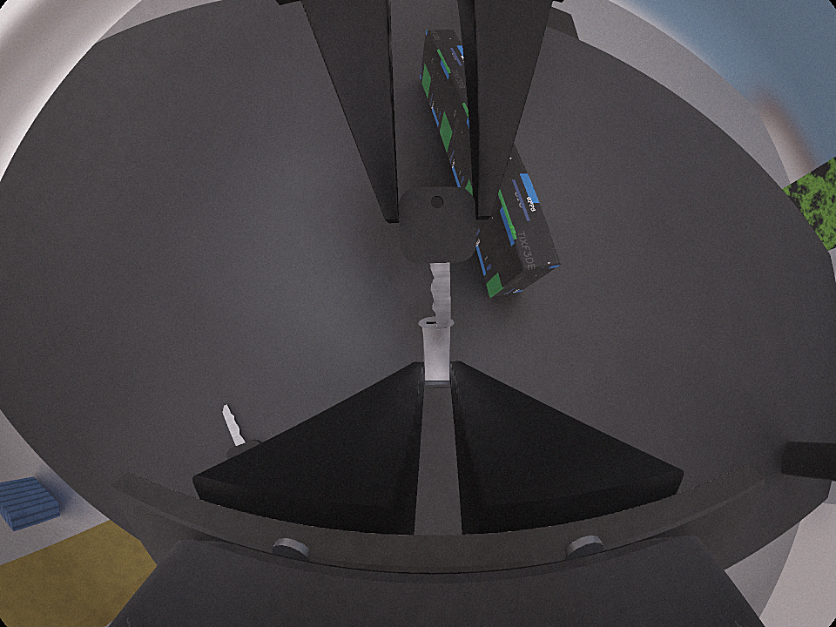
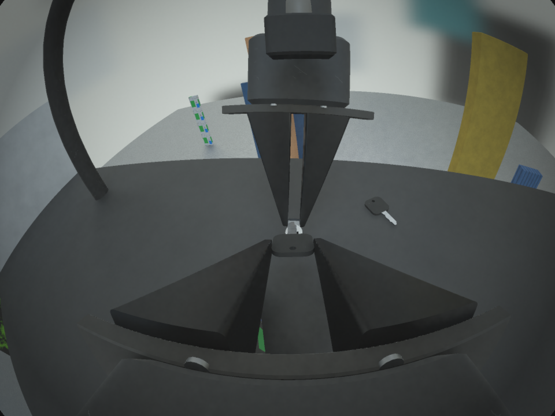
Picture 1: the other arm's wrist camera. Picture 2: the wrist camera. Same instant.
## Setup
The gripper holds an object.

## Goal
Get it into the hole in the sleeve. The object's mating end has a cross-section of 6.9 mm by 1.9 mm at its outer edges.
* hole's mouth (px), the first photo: (436, 322)
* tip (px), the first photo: (440, 327)
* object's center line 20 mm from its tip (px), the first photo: (438, 268)
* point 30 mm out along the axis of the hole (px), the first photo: (433, 239)
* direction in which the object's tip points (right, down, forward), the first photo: [0.04, 0.96, 0.26]
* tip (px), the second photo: (292, 223)
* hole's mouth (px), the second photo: (293, 232)
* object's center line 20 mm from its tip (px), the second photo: (292, 234)
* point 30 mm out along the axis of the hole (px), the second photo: (294, 248)
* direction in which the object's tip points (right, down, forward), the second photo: [0.06, -0.31, 0.95]
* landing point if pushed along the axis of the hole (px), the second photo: (292, 222)
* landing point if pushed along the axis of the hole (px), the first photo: (440, 331)
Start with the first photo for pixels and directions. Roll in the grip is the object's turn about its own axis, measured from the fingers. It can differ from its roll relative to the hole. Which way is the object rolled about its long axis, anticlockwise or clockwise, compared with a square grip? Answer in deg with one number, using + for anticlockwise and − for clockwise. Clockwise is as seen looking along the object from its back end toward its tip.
0
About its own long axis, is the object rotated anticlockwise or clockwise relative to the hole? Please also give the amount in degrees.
anticlockwise, 5°
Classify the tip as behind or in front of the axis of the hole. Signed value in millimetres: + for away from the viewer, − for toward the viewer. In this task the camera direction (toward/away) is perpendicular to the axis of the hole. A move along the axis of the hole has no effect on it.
-8
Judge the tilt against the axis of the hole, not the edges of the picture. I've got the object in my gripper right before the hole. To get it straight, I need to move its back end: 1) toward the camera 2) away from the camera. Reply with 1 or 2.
1
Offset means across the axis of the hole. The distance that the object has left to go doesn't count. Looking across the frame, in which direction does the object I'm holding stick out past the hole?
To the right.
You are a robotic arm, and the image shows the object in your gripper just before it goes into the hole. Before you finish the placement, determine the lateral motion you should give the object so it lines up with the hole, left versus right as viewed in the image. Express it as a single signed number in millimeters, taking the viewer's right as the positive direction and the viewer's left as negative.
-1 mm
